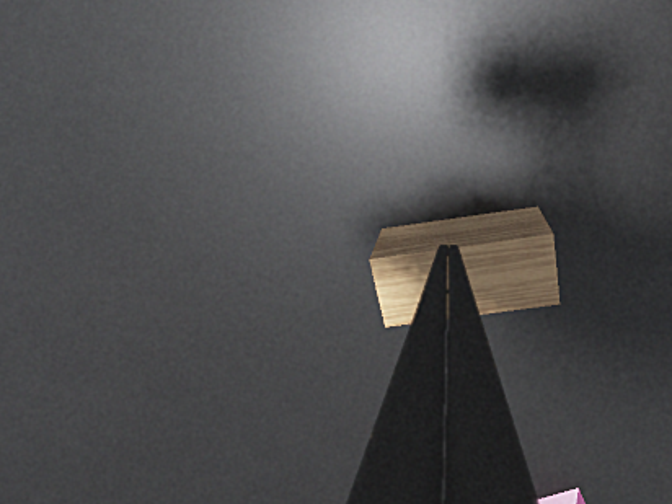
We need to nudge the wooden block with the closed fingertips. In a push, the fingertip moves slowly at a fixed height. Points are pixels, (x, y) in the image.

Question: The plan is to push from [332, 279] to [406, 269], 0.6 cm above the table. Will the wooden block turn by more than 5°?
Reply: No.
